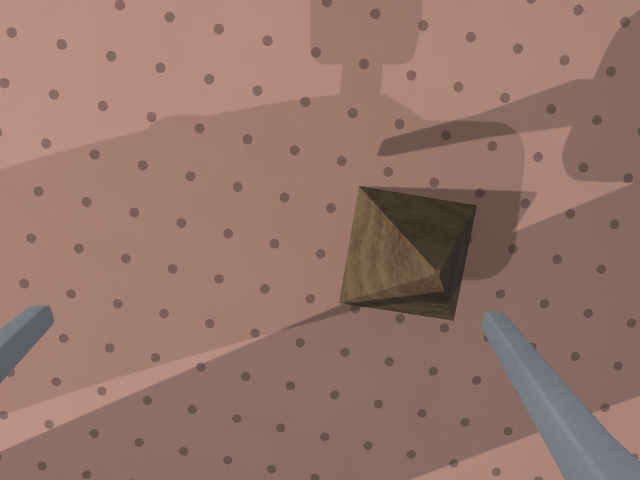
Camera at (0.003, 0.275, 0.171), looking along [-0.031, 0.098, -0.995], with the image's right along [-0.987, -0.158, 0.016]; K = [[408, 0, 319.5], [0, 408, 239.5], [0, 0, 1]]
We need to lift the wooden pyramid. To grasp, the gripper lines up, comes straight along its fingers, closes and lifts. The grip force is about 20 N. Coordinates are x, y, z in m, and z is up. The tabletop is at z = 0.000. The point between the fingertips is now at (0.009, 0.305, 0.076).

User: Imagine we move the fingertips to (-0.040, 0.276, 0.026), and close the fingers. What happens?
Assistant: The fingers miss it, and close on air.

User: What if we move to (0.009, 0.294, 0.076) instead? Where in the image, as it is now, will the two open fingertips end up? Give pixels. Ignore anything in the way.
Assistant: (56, 267) and (492, 273)

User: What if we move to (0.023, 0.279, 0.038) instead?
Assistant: (91, 196) and (409, 202)
